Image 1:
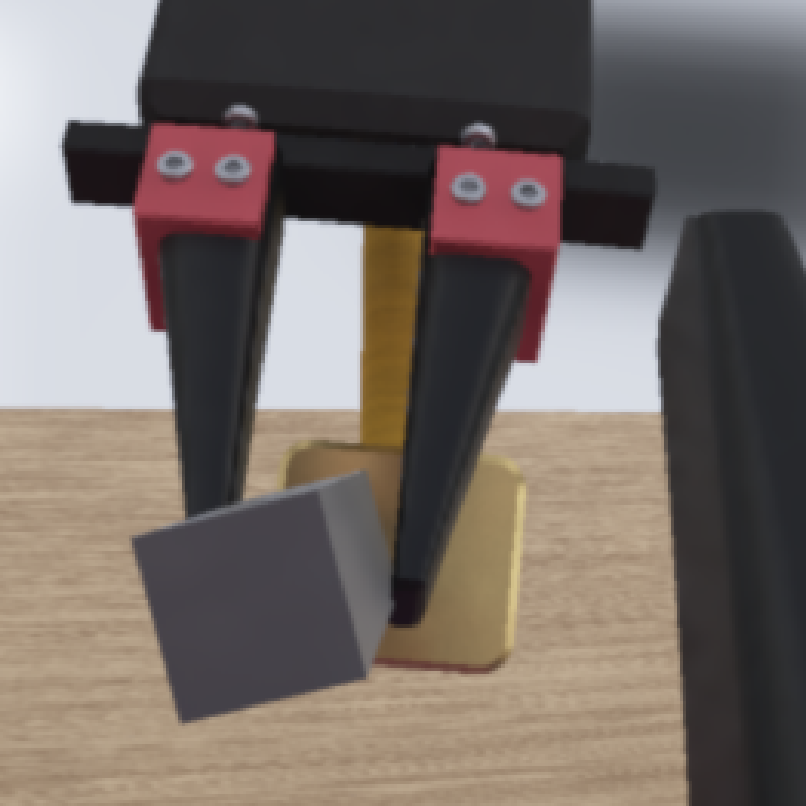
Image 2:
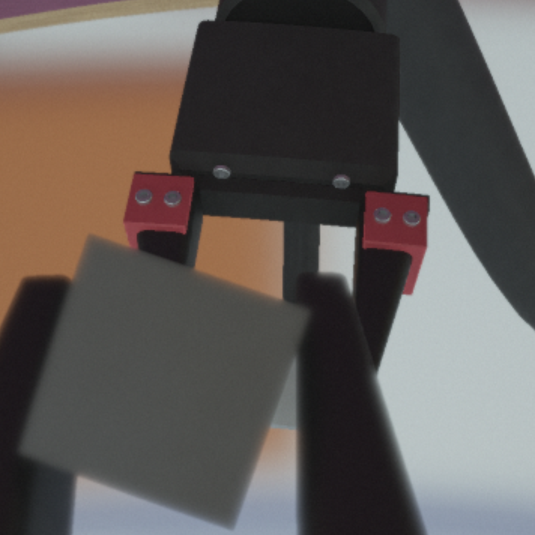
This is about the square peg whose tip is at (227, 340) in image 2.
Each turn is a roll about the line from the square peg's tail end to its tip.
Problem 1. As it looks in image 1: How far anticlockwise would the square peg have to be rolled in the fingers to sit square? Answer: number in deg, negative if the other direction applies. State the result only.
-19
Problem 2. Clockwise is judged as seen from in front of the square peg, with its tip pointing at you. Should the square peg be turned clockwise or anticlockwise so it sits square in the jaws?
Clockwise
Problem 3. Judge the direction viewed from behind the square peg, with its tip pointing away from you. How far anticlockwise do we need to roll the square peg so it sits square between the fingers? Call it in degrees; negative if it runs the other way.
19
